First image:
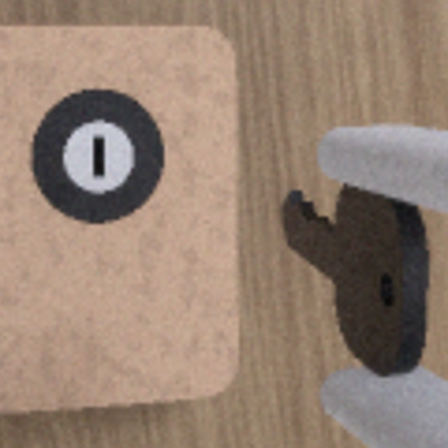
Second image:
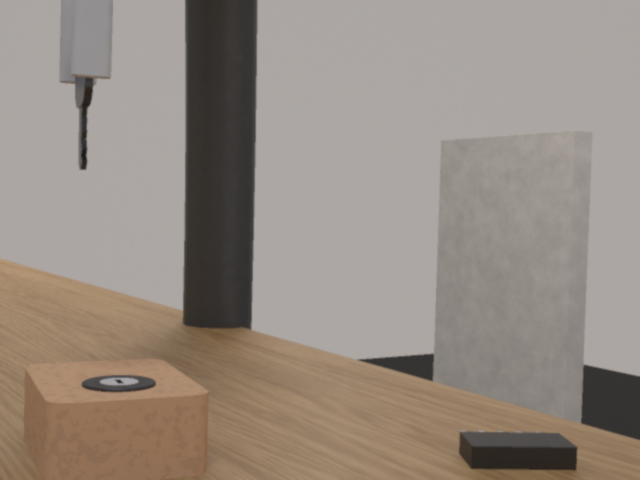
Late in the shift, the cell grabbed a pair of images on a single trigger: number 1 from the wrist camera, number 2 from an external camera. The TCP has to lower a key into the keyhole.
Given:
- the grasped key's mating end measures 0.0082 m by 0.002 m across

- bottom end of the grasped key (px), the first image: (288, 213)
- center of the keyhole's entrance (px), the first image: (98, 157)
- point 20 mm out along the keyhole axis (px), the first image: (115, 169)
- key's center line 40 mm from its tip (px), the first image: (398, 288)
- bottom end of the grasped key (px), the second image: (82, 169)
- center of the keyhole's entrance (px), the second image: (119, 381)
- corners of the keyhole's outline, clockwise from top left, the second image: (113, 379), (119, 379), (124, 383), (118, 383)
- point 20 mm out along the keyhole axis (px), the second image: (120, 328)
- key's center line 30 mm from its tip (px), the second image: (83, 87)
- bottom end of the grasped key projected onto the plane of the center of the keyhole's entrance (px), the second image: (78, 384)
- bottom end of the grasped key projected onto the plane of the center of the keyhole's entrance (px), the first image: (171, 150)
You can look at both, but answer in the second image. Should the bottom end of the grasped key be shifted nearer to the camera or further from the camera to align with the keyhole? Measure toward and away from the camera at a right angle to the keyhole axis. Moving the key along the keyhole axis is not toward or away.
further
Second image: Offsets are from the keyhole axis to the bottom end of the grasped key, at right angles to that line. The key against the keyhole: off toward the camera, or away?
toward the camera
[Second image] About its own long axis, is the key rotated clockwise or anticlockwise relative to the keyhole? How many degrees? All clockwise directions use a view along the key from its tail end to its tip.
0°
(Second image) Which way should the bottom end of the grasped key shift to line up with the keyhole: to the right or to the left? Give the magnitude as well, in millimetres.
right, 14.6 mm
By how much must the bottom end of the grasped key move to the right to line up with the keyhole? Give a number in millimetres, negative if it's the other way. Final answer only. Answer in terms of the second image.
14.6
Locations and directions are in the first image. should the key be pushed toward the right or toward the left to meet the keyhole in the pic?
toward the left
